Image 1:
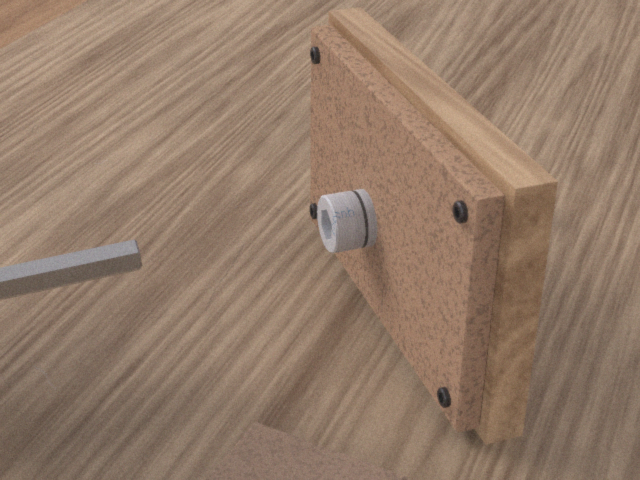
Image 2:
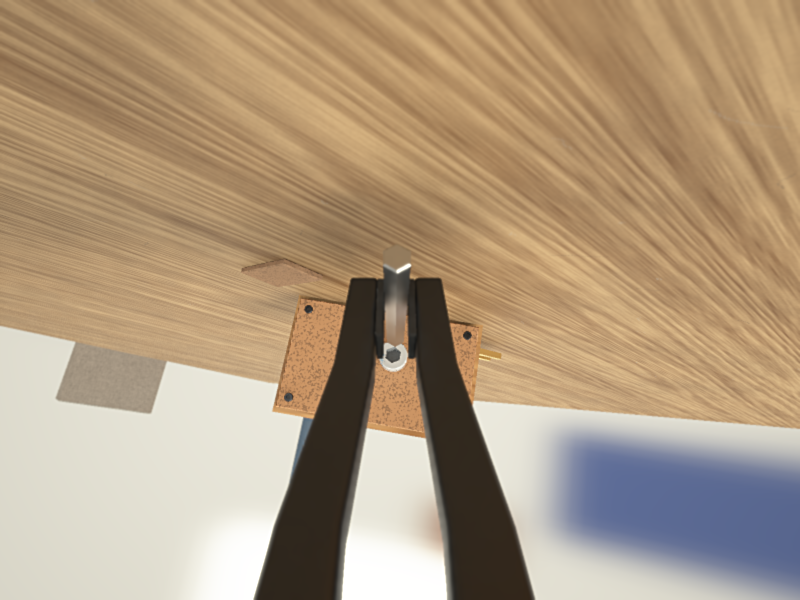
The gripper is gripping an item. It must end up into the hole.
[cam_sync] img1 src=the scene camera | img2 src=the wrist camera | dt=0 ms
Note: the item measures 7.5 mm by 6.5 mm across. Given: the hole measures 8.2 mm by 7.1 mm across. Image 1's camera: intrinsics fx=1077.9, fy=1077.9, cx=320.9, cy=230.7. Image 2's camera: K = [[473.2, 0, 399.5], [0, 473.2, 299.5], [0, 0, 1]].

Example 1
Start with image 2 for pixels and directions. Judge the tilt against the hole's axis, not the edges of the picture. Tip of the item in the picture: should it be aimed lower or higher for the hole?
higher
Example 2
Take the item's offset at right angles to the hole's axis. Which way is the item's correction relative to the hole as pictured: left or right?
Left
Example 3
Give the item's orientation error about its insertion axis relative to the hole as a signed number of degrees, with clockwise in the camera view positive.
-10°
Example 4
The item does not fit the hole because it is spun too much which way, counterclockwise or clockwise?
counterclockwise
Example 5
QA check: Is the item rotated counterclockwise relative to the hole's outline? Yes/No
Yes
